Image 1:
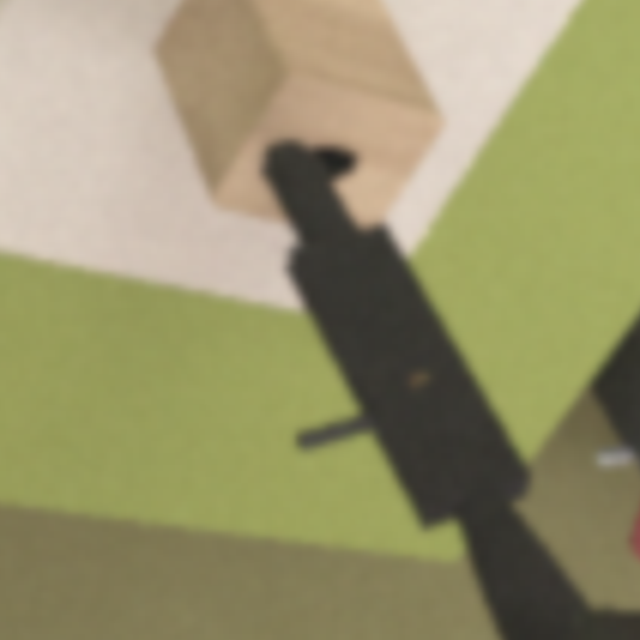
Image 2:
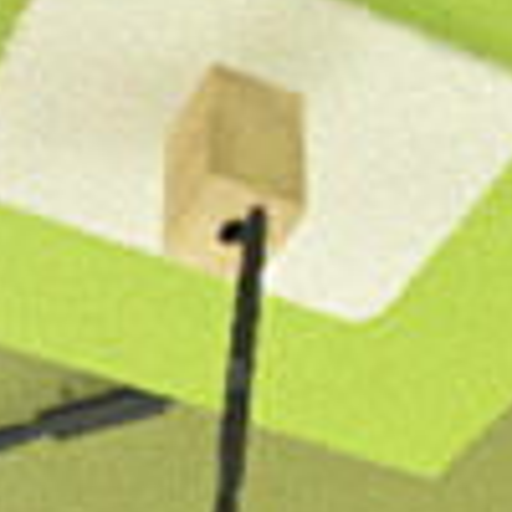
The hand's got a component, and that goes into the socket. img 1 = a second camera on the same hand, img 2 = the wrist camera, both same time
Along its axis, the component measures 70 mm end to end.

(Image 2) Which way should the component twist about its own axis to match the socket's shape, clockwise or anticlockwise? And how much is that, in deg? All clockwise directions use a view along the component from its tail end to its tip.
Can't tell exactly from this view: probably between 39° clockwise and 8° clockwise. A closer look or another angle would help.
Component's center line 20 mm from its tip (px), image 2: [239, 388]
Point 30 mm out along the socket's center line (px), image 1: [488, 510]
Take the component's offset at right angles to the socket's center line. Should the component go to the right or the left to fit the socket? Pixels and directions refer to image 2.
It should go to the left.
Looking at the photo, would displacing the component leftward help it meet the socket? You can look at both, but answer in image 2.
Yes
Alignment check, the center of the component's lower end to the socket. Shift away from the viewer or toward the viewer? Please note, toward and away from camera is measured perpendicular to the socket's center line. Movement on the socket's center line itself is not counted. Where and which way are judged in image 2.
Away
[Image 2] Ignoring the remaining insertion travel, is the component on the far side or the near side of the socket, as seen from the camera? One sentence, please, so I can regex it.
It is on the near side.
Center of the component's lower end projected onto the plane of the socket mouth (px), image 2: [257, 206]
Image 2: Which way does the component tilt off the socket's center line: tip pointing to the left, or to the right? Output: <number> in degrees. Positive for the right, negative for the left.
5
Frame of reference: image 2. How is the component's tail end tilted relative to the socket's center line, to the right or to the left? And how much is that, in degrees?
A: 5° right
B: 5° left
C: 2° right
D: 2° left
B
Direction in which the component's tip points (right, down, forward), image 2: [0.10, -0.90, 0.43]
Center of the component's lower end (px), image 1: [281, 149]
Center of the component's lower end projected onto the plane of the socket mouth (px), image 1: [277, 139]
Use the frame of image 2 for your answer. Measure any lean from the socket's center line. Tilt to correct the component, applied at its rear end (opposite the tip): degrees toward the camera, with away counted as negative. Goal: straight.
6°
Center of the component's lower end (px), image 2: [257, 213]
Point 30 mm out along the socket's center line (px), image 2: [227, 479]
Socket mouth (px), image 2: [232, 232]
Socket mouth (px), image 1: [330, 162]
